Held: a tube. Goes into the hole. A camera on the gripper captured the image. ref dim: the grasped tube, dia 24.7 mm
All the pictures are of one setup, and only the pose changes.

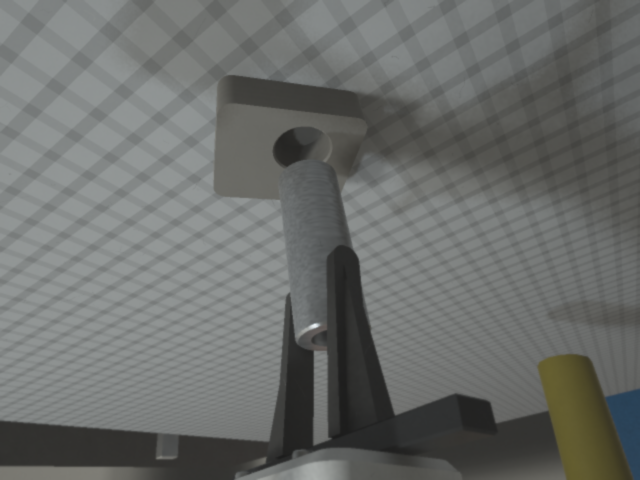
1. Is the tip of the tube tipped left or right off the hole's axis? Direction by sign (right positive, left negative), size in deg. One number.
0.0
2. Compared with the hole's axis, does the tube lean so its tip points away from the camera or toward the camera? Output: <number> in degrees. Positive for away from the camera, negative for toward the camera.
0.0
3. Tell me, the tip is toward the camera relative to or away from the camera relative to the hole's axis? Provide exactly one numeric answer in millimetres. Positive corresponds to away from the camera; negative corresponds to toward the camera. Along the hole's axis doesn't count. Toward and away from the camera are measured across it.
-0.1

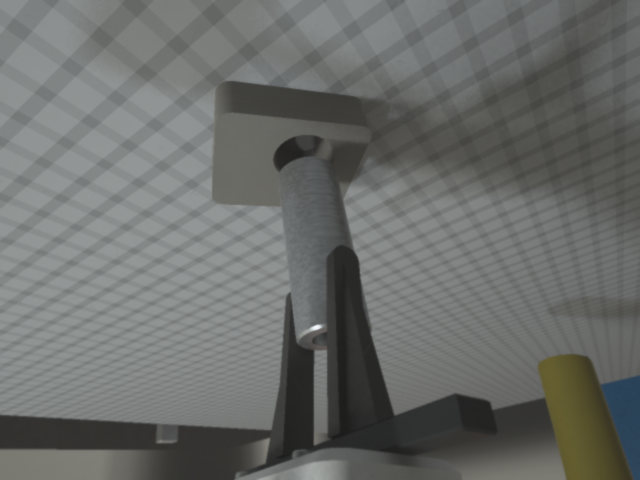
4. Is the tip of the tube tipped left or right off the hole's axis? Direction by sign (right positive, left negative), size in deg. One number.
0.0
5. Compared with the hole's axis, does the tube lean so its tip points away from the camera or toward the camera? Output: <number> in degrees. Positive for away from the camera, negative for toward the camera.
0.0
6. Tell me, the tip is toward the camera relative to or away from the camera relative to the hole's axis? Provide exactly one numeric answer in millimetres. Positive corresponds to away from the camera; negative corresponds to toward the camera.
0.0

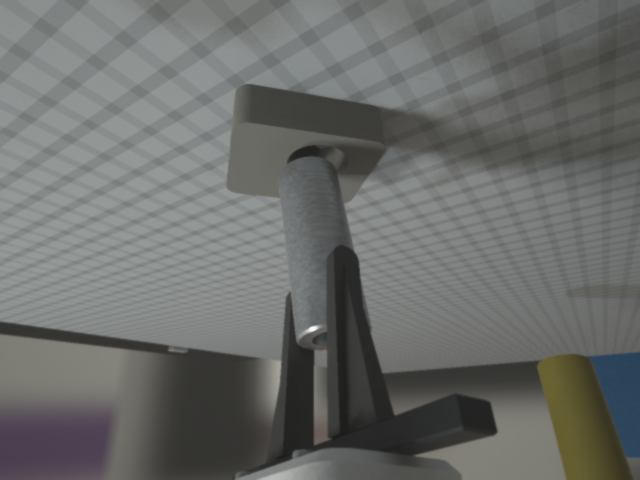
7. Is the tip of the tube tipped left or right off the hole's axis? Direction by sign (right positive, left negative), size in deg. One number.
-6.7
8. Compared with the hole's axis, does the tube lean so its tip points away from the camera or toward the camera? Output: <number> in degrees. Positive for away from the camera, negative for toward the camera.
9.5
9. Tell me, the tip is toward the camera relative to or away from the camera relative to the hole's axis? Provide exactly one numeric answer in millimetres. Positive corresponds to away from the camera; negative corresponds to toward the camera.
-5.7

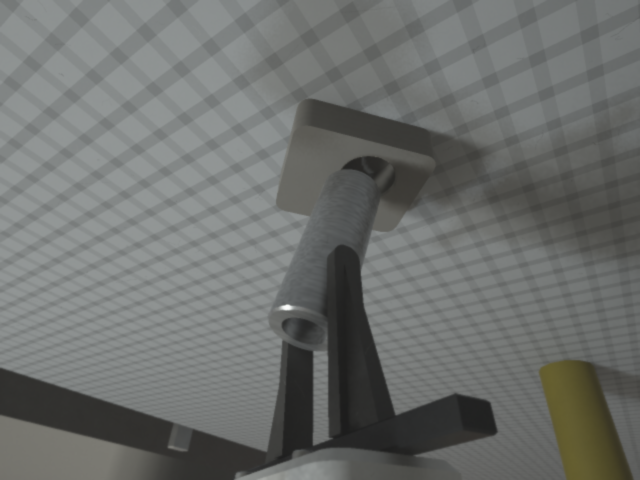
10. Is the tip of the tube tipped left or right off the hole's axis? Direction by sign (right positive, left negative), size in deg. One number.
11.8
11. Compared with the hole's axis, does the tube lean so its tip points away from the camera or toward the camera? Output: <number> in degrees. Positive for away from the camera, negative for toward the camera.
6.1
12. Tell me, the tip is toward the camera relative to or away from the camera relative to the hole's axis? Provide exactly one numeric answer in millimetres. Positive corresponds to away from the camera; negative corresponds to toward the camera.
-4.8

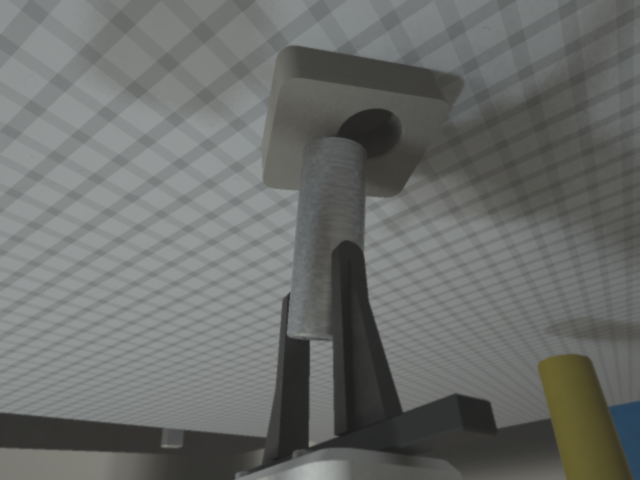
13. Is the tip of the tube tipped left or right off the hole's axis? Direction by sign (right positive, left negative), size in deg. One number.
13.2
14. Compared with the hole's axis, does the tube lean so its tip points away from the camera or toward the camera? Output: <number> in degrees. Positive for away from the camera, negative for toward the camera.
-14.6
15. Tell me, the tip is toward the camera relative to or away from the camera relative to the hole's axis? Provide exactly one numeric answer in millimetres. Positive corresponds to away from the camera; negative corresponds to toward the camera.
0.2

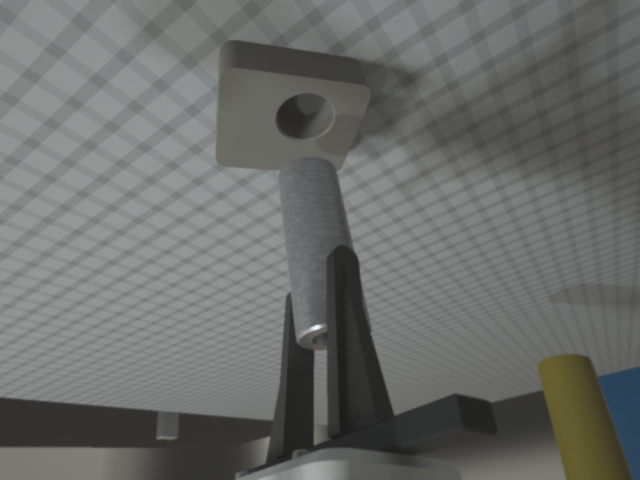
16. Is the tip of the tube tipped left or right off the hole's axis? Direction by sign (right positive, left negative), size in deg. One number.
0.0
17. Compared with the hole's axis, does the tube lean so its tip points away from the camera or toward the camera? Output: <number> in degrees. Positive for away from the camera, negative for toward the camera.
0.0
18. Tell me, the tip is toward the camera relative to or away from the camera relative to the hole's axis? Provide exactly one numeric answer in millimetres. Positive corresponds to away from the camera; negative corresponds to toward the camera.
5.5

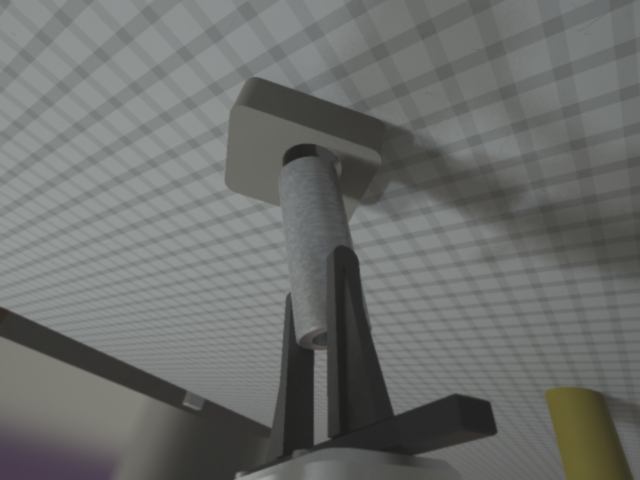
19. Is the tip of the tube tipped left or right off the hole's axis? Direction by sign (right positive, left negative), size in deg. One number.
-19.5
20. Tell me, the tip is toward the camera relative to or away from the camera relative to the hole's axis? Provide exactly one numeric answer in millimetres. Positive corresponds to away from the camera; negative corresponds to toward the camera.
-1.8

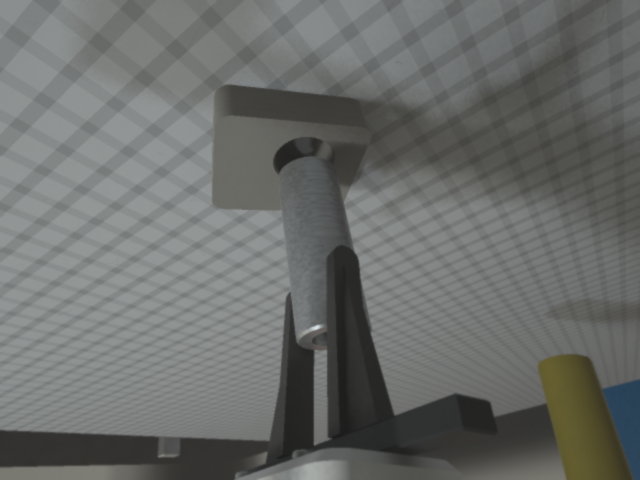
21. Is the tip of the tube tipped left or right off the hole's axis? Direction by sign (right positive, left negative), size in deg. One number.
1.1
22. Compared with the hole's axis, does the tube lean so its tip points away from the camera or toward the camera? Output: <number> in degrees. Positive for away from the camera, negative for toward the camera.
-1.2
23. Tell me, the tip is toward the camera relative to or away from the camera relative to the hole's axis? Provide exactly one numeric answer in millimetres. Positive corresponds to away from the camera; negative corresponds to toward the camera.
0.0
